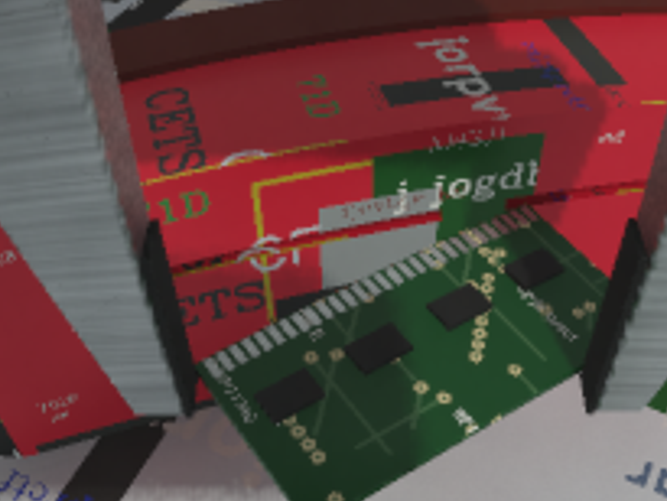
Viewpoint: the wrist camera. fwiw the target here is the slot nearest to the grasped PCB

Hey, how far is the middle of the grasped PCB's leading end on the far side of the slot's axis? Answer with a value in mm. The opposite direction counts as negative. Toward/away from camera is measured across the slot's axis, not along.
-2
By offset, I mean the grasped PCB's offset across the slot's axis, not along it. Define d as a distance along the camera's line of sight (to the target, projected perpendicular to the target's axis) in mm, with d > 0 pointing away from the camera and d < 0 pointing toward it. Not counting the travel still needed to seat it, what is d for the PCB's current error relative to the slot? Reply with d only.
-2
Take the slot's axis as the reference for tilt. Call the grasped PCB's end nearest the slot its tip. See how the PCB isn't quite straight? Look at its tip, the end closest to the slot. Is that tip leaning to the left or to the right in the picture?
Left
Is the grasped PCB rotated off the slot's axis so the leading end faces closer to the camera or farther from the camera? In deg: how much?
4 degrees closer
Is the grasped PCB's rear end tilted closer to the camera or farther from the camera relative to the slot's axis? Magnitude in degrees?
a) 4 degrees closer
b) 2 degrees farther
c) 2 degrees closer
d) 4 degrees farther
d
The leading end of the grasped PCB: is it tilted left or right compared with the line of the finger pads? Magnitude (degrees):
34 degrees left
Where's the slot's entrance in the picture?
x=263, y=250
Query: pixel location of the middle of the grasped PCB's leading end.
x=372, y=276
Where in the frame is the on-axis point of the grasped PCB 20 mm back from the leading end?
x=455, y=365
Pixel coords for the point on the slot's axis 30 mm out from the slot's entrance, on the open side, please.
x=309, y=394
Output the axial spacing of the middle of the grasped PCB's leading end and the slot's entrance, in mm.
15
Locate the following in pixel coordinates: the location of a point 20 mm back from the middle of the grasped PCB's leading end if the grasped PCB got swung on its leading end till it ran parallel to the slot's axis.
x=414, y=380
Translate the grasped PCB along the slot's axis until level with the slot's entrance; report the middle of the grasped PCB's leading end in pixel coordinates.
x=344, y=211
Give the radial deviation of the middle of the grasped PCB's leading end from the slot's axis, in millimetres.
14
